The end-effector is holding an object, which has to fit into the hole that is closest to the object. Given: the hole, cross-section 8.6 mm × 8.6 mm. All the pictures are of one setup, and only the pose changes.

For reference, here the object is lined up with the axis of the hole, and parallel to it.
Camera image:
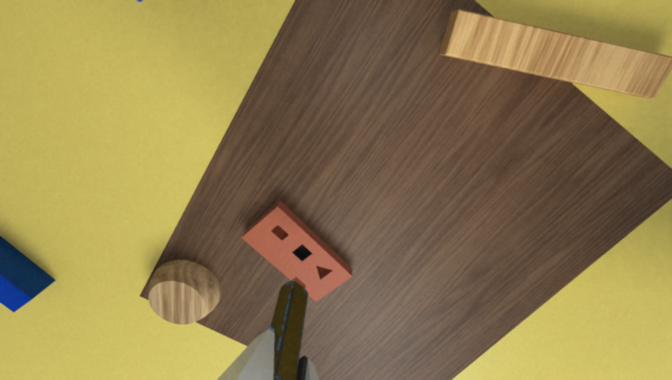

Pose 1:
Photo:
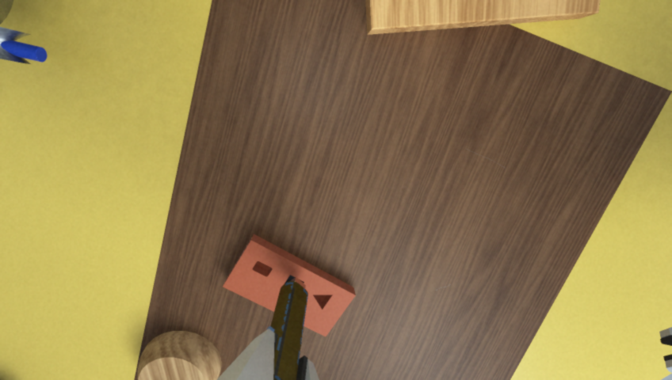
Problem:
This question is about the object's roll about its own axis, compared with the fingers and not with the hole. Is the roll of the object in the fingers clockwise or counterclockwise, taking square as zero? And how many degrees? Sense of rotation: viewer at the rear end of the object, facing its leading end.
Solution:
0°
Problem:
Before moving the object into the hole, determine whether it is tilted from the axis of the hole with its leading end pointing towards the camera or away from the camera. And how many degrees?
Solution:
towards, 9°
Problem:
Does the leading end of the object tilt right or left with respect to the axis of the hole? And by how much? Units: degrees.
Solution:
right, 4°
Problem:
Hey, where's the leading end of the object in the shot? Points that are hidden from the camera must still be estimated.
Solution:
[296, 283]
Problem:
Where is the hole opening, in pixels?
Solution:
[293, 284]

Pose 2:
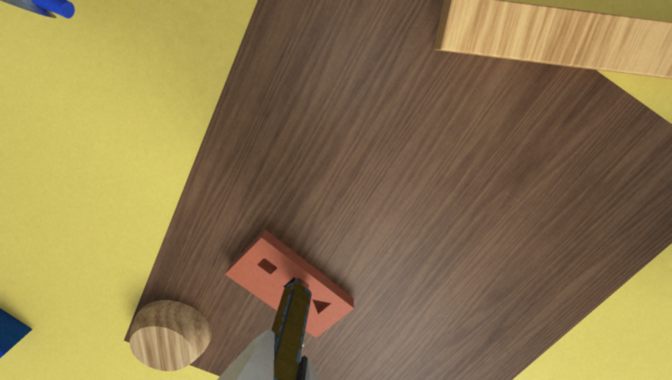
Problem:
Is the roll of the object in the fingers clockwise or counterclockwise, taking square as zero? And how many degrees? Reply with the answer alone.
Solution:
counterclockwise, 12°
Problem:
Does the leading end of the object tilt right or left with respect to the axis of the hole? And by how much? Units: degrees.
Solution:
right, 2°
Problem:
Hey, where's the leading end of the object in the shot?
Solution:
[299, 284]
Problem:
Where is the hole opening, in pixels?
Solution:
[294, 286]
